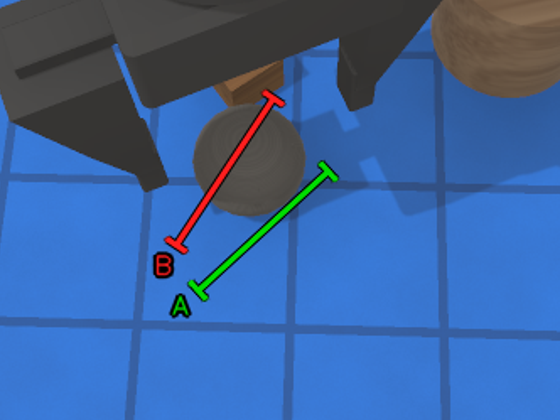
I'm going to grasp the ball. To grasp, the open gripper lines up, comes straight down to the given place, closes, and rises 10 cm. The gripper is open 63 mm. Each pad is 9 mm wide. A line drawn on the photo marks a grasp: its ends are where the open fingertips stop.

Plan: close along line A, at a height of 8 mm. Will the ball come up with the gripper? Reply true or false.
false
